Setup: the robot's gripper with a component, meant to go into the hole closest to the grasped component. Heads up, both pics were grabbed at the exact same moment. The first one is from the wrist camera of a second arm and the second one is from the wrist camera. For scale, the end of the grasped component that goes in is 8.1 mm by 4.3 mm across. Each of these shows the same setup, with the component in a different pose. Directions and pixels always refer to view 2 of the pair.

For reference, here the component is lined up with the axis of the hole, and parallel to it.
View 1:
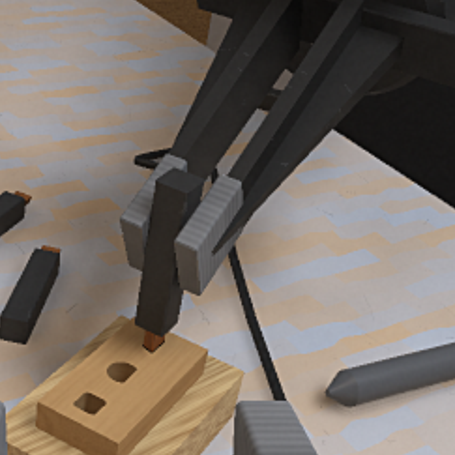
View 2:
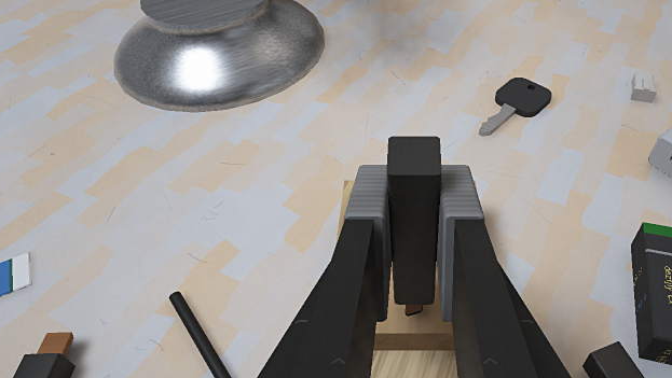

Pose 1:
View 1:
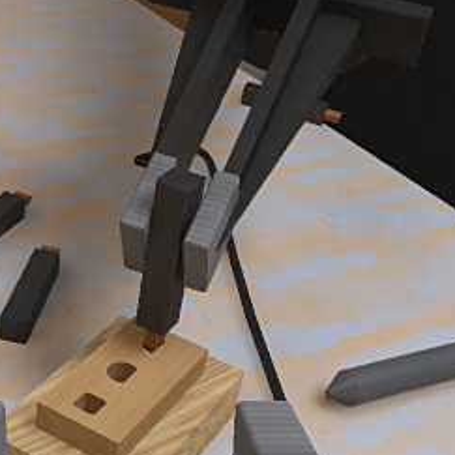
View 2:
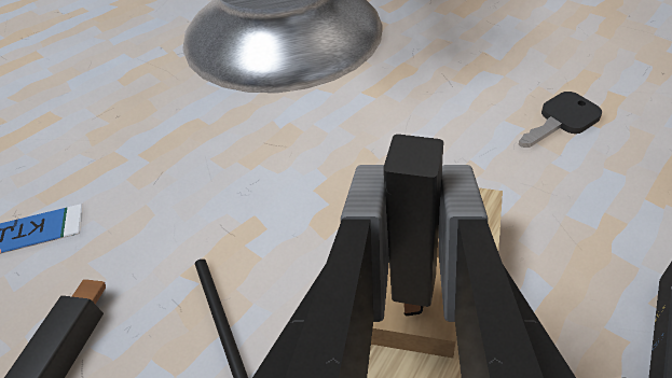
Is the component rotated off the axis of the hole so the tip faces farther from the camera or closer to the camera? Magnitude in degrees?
0°

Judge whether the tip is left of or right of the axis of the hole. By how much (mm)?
0 mm

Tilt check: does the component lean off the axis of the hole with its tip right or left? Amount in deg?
0°

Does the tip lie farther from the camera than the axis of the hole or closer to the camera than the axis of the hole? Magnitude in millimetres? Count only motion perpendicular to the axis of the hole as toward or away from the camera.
0 mm

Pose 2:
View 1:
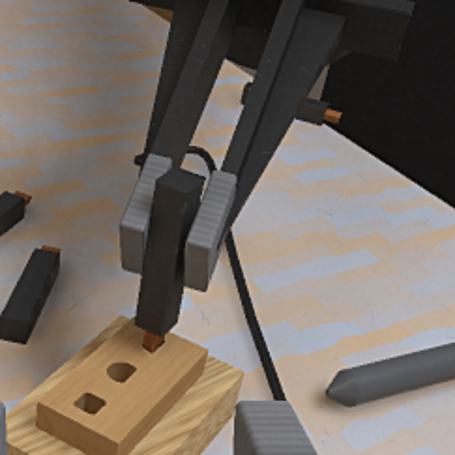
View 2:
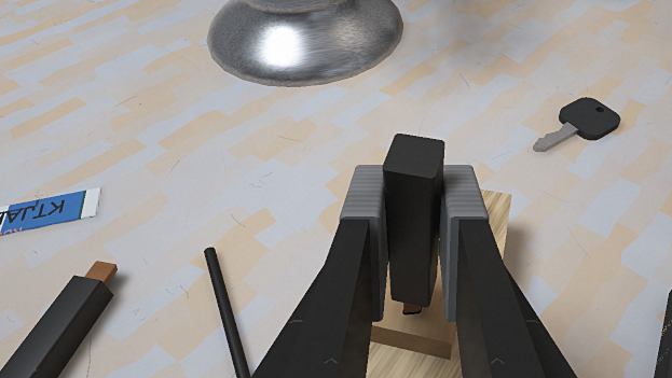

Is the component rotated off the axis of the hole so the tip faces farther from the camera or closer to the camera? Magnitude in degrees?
0°

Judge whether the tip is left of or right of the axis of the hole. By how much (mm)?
0 mm

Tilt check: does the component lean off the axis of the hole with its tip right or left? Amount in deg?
0°

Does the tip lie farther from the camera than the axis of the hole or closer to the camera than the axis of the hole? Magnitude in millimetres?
0 mm

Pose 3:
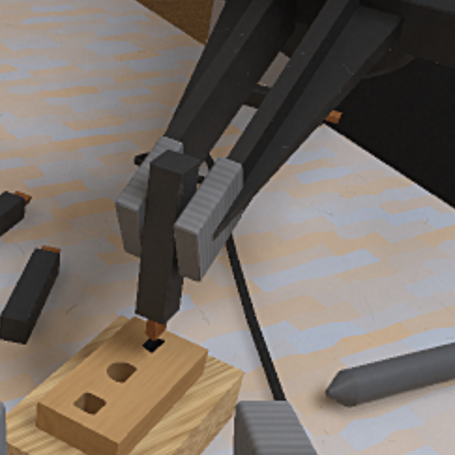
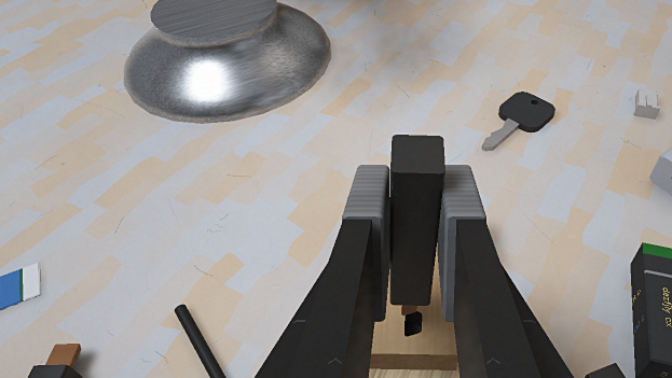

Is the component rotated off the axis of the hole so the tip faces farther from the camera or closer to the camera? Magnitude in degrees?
closer, 1°

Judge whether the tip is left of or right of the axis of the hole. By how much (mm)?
left, 1 mm

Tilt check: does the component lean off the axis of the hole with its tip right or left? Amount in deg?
left, 2°

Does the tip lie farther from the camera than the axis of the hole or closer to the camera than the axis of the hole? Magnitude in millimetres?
farther, 2 mm

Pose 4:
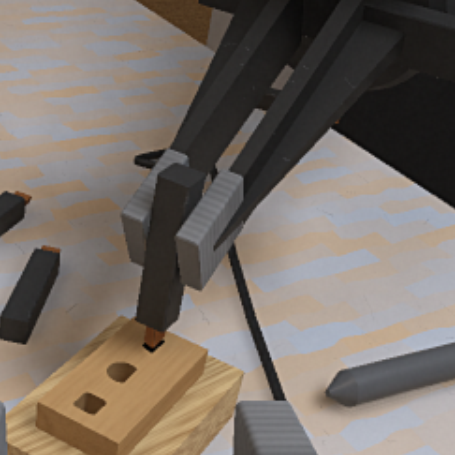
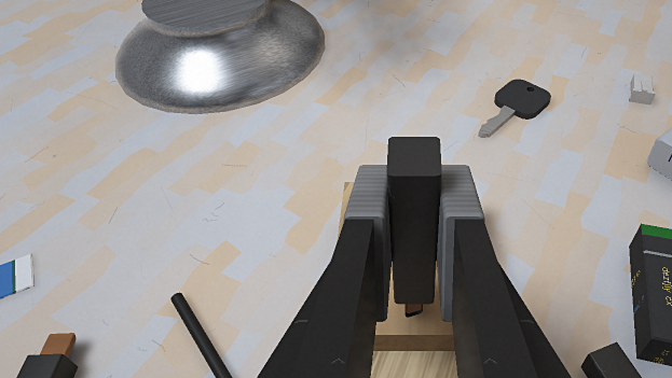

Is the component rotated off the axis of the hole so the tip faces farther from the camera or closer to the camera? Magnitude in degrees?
0°

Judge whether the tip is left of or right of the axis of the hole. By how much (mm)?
0 mm

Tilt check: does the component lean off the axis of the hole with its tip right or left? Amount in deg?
0°

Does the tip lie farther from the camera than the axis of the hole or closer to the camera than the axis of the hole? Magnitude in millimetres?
0 mm

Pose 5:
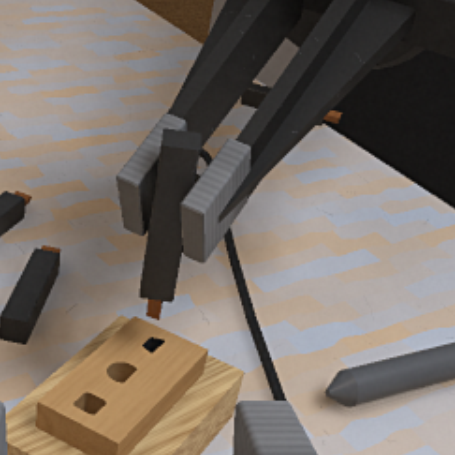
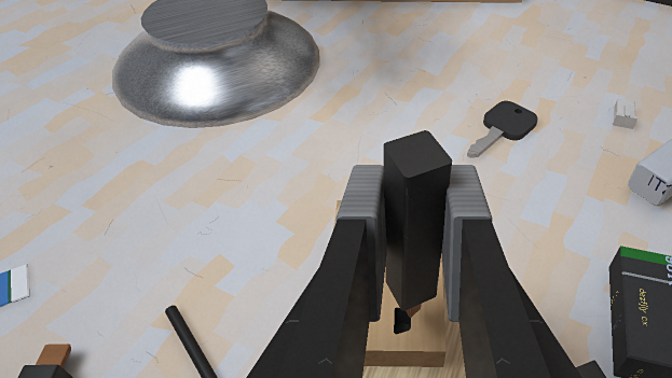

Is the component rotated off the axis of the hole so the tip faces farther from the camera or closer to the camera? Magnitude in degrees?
0°

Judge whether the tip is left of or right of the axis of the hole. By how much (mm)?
right, 2 mm

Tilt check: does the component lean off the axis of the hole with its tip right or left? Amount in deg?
0°

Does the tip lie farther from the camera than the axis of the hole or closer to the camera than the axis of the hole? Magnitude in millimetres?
closer, 1 mm
